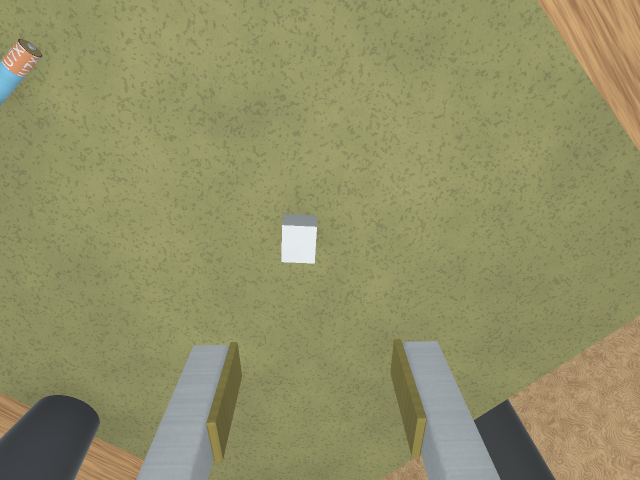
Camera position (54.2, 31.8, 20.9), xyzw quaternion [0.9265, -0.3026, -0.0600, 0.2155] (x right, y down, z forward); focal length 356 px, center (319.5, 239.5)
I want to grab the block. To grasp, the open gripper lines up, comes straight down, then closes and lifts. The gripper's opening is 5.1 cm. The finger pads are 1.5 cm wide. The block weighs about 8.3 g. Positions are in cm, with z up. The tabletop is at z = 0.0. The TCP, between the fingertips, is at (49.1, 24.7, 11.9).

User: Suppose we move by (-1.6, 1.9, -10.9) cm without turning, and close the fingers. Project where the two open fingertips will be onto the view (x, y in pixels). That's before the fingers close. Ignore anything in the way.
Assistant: (232, 218) and (316, 217)

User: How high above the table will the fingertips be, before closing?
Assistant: 0.9 cm

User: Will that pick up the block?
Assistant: No.
